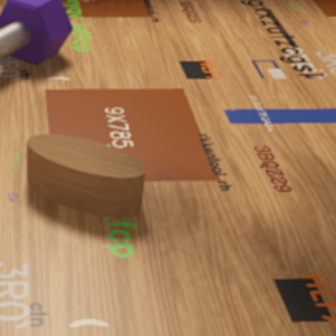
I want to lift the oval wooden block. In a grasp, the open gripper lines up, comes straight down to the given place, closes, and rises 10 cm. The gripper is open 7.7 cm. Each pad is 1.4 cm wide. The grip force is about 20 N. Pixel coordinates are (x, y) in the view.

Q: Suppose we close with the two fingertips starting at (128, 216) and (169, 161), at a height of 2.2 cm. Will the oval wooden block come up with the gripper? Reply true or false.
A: false
